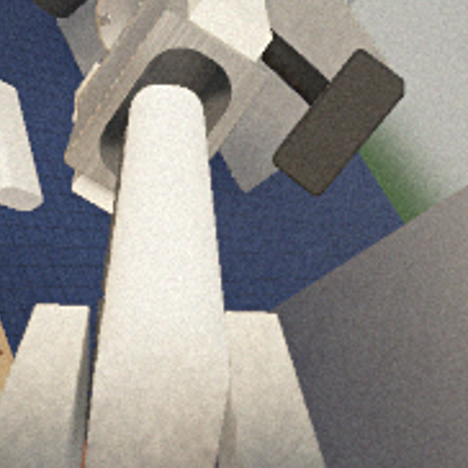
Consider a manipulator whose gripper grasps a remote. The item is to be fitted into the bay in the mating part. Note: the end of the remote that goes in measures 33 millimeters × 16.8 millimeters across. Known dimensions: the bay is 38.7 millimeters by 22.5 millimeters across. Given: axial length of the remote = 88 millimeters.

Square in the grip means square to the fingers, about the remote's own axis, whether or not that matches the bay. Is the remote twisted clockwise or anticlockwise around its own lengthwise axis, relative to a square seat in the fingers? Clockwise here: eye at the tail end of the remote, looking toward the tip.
Clockwise
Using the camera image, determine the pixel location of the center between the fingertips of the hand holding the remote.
[153, 368]
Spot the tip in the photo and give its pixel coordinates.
[161, 152]
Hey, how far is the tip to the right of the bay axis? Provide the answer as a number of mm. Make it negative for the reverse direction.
-0.5
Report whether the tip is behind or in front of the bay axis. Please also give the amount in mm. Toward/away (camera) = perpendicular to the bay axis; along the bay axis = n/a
Behind, 3.1 mm
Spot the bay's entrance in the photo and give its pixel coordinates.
[164, 120]
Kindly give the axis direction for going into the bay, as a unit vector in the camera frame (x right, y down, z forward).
[0.00, -0.31, 0.95]
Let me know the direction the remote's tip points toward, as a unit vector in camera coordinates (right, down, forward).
[0.00, -0.31, 0.95]
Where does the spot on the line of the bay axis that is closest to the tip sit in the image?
[164, 139]
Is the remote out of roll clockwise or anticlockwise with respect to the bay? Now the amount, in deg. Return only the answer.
Anticlockwise, 26.6 deg
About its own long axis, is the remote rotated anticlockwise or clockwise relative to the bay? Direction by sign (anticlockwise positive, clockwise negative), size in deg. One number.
+26.6
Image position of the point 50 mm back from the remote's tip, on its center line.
[158, 270]
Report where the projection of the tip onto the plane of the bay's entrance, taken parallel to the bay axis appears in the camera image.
[162, 131]
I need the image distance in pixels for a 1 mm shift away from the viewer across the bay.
3.8
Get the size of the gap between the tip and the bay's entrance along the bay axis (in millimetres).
12.2 mm
